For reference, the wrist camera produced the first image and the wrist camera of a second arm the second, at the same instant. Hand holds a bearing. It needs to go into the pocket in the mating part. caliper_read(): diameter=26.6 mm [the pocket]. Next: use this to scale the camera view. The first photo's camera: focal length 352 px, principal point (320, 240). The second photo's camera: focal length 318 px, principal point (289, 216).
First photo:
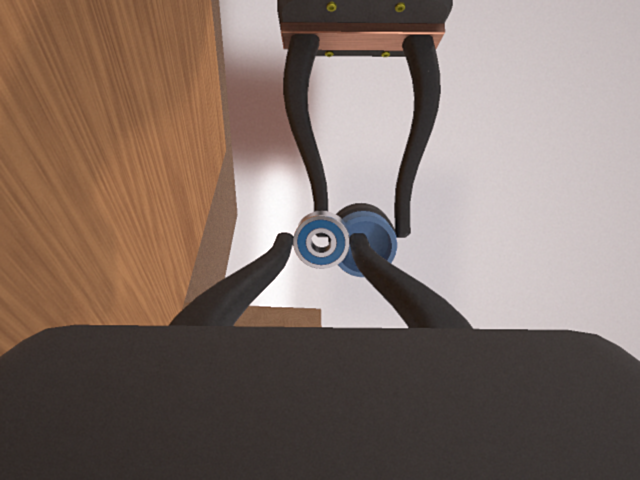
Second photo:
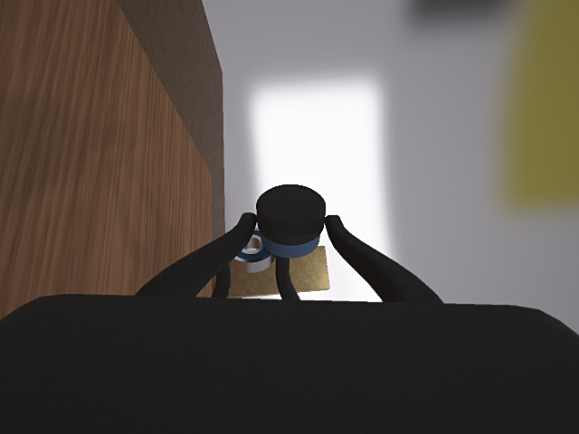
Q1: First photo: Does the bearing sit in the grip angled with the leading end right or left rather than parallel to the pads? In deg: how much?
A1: Right, 2 degrees
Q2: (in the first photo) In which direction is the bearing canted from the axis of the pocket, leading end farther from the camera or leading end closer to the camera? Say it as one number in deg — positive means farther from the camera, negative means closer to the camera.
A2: 0
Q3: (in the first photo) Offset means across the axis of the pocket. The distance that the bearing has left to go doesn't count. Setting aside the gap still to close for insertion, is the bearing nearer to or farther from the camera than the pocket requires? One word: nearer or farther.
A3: nearer
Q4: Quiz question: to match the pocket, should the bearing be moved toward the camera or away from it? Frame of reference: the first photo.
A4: Away from it
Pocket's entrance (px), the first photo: (364, 247)
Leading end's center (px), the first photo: (321, 237)
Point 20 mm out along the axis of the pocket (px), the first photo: (370, 262)
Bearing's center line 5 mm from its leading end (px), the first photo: (321, 240)
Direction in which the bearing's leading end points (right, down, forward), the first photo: [0.04, -0.32, 0.95]
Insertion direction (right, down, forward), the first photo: [0.00, -0.31, 0.95]
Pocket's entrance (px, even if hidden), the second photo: (290, 236)
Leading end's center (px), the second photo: (251, 244)
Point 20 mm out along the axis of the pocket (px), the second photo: (289, 261)
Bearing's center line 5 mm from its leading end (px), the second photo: (251, 250)
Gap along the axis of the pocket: 0.9 mm
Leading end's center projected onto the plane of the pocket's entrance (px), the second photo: (251, 242)
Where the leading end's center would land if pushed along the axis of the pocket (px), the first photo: (321, 236)
